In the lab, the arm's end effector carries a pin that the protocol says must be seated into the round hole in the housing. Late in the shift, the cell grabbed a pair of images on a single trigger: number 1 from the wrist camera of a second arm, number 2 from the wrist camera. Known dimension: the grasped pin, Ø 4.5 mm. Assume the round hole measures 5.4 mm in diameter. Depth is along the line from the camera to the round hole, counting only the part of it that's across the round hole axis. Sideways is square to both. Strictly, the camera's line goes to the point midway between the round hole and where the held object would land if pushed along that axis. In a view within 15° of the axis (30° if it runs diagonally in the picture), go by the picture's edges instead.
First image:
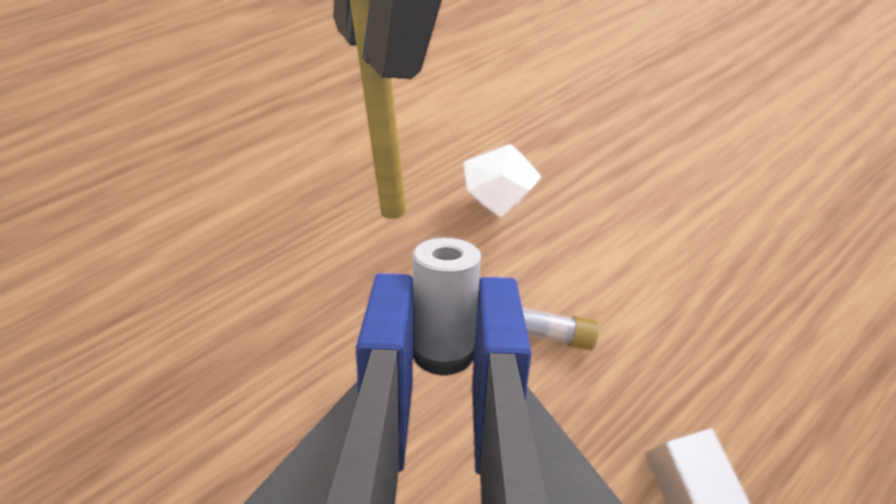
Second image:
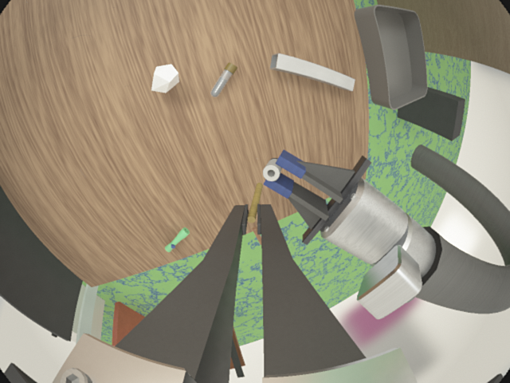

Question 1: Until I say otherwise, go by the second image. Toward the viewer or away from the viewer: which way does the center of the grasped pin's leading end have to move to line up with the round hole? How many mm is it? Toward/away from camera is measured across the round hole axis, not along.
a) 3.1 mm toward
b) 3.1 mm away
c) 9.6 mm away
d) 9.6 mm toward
d
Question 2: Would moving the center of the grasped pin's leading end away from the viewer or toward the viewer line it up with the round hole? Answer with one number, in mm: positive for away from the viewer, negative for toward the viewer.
-9.6
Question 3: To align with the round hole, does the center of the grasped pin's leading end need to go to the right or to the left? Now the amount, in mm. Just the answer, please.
3.0 mm right
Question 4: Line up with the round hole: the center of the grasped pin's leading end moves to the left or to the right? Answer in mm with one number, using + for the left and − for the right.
-3.0
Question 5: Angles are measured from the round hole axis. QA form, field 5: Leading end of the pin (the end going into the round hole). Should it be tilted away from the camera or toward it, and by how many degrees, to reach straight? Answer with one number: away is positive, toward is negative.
5°
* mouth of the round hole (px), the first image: [446, 252]
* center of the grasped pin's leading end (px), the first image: [393, 212]
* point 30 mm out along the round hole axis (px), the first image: [452, 77]
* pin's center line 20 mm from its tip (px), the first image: [379, 102]
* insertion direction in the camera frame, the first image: [-0.03, 0.88, 0.47]
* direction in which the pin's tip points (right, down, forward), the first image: [0.05, 0.81, 0.59]
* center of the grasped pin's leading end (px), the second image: [259, 185]
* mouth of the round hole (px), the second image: [271, 173]
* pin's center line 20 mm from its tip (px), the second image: [255, 201]
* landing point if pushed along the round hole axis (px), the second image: [261, 182]
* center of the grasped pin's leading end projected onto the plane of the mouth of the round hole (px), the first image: [394, 243]
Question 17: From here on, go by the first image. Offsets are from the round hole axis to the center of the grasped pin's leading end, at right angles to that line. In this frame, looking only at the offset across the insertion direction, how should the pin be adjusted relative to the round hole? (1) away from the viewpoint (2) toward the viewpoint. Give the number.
2
